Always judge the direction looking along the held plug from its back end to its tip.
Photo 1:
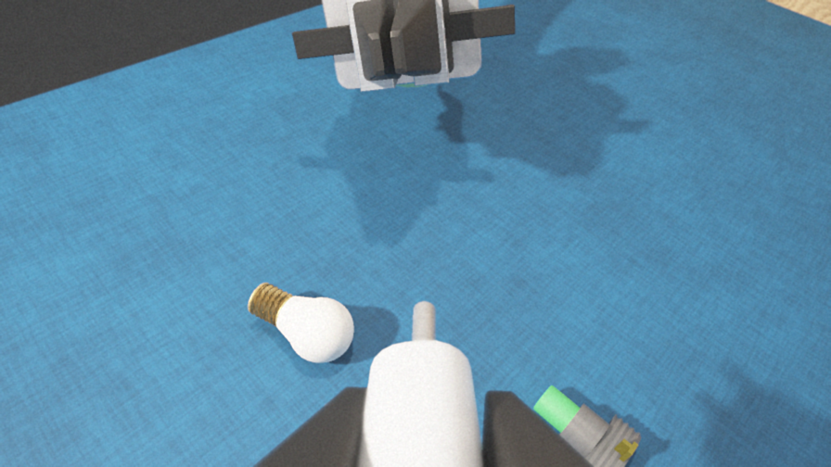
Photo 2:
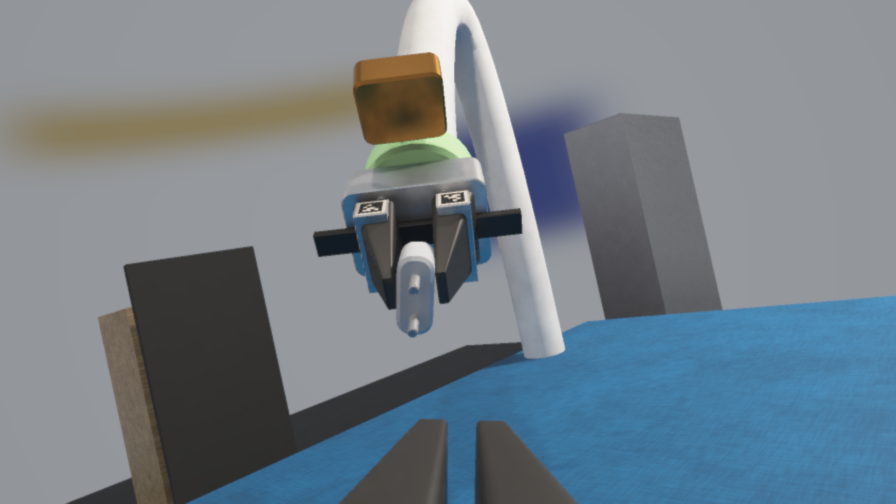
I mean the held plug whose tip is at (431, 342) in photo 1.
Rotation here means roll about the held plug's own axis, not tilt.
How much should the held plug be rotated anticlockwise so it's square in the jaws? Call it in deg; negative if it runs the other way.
-9
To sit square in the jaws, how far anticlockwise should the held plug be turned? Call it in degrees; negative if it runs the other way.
-9
